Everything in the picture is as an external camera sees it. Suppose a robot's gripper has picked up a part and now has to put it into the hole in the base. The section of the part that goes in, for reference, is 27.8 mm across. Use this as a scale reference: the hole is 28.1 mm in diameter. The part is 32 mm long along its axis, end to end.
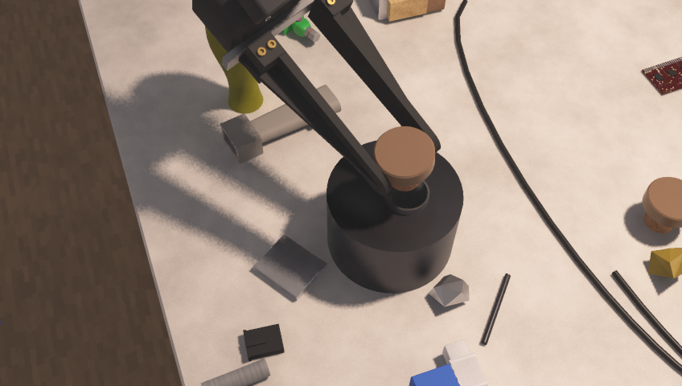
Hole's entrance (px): (407, 191)
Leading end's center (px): (404, 176)
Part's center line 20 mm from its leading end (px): (404, 161)
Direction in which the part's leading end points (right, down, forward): [0.09, 0.48, 0.87]
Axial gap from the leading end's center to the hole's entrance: 13.8 mm
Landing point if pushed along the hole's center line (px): (403, 188)
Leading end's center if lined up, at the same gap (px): (408, 179)
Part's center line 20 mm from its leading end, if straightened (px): (407, 158)

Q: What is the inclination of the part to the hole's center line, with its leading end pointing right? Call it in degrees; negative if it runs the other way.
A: 4

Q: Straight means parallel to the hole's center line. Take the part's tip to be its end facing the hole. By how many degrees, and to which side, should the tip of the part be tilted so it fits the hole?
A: 4° to the left

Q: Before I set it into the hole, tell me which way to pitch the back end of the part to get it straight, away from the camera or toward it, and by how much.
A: Away from the camera by 6°

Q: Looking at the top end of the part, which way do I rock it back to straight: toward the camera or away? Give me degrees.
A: Away from the camera, 6°

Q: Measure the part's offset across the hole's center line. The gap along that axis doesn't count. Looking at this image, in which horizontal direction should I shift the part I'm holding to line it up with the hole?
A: To the right.
